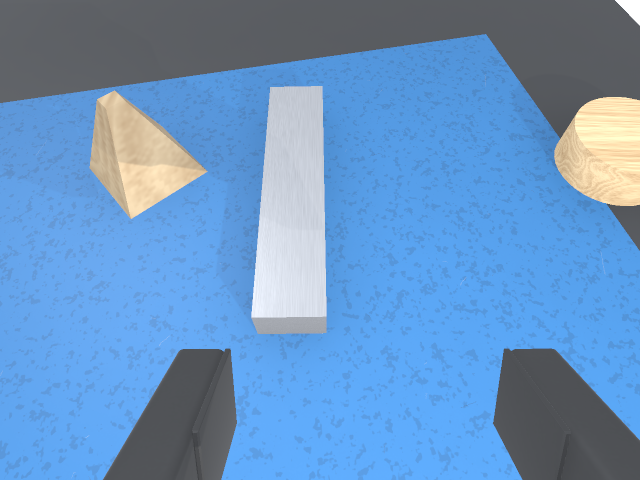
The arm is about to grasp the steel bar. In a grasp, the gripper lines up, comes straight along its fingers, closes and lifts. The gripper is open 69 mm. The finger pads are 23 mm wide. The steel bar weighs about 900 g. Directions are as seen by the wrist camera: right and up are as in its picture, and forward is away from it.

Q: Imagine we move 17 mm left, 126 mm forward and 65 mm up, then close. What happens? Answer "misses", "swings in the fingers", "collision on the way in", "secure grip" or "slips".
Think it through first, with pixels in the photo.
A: Open fingertips: (250, 192) and (373, 192)
Their height above the table: 14 mm
Way in: clear.
The fingers overlap it by 26 mm from their tips.
Width at the pads: 33 mm
Once gripped, the pads press on it head-on.
Weight: about 900 g
Center of mass: (294, 193)
The pads can hold that.
Answer: secure grip
